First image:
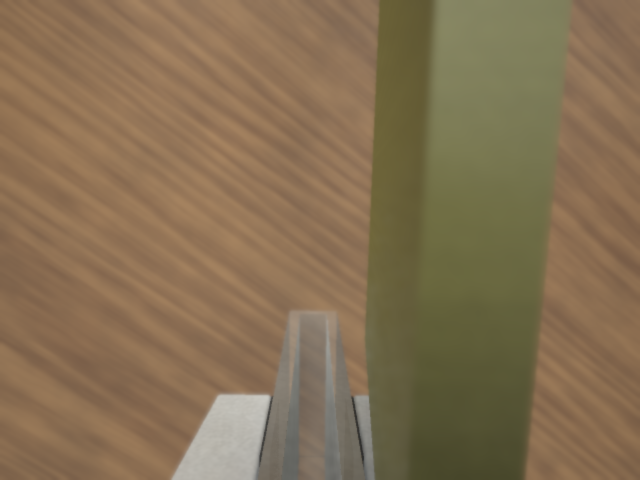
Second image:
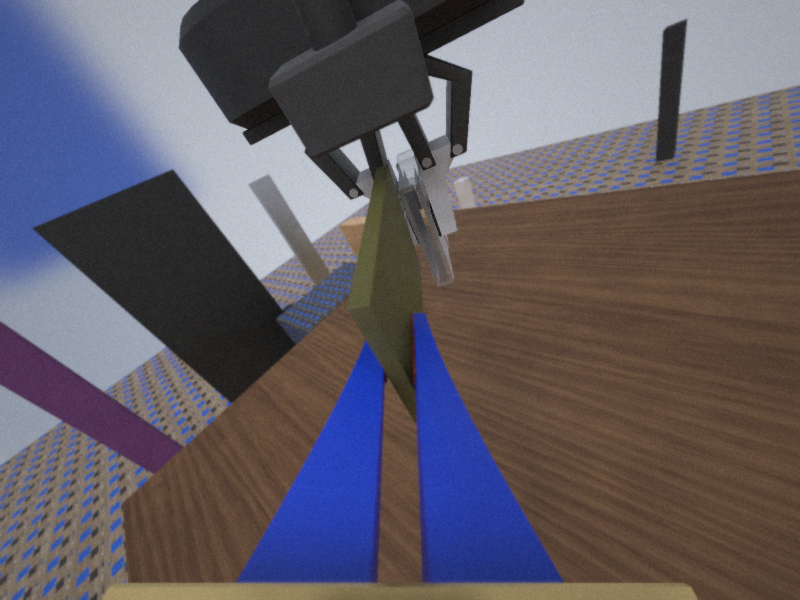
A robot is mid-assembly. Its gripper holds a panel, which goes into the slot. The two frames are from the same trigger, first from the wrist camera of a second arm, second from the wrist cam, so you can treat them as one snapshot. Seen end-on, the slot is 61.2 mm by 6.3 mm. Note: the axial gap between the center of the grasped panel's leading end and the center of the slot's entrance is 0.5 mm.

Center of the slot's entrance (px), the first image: (312, 371)
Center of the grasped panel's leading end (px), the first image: (393, 428)
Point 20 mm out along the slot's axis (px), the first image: (313, 251)
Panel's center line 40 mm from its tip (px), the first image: (411, 98)
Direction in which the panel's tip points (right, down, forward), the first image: [-0.03, 0.99, 0.13]
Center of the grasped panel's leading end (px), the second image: (401, 222)
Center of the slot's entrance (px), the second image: (429, 241)
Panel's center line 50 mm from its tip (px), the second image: (399, 282)
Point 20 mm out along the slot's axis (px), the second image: (432, 262)
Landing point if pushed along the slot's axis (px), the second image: (401, 222)
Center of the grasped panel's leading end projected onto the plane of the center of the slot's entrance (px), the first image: (393, 432)
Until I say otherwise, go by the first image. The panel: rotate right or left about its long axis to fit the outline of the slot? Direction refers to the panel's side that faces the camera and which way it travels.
Right
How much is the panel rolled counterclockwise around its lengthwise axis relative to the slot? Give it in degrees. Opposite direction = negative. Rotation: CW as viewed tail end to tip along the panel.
-5
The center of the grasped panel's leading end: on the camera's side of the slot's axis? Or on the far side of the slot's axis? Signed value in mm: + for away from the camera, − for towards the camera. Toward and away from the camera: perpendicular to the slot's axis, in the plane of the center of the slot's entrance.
-15.9
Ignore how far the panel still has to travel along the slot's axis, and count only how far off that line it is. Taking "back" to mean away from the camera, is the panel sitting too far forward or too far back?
too far forward
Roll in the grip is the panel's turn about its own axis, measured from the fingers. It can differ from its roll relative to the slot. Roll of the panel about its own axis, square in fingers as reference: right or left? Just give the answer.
Right
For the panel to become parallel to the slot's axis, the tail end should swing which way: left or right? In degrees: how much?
Left, 1 deg
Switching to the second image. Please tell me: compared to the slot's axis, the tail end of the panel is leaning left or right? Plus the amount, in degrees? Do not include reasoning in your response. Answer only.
Left, 1 deg
